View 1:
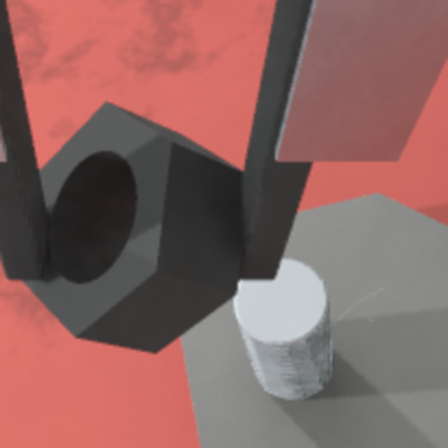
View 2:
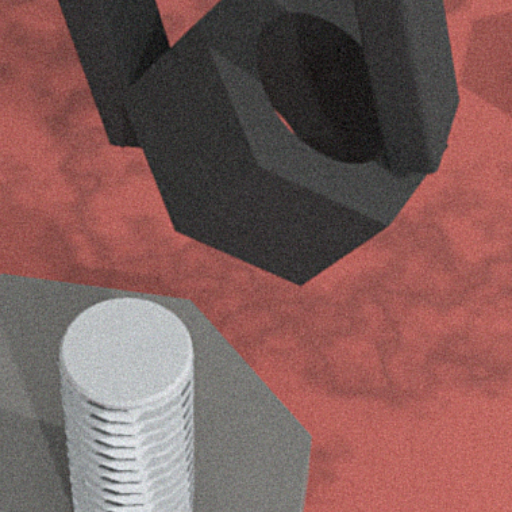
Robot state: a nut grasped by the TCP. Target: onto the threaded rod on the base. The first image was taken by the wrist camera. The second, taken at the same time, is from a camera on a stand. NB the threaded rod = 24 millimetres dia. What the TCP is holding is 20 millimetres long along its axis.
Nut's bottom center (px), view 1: [170, 242]
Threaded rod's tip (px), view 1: [280, 299]
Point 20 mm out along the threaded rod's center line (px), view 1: [274, 266]
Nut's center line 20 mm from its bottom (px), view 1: [92, 217]
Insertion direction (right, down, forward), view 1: [0.22, 0.38, 0.90]
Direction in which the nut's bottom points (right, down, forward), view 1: [0.73, 0.19, 0.65]
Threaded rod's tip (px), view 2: [125, 348]
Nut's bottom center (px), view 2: [243, 154]
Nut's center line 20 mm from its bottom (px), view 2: [325, 88]
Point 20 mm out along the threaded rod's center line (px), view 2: [121, 277]
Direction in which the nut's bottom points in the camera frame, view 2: [-0.49, 0.47, 0.73]
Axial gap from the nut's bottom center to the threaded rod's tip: 49.9 mm
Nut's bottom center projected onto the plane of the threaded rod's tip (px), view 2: [238, 348]
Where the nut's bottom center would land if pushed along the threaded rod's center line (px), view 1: [207, 329]
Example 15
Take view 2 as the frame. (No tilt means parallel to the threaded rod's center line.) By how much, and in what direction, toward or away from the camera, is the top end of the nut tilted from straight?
8° toward the camera
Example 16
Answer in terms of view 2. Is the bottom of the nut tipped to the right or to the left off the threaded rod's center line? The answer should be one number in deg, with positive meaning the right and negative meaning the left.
-34
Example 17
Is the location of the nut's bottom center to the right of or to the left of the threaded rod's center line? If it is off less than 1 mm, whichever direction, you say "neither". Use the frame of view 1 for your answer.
Left
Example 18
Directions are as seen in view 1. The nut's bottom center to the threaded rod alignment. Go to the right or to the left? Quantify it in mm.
Right, 19.2 mm
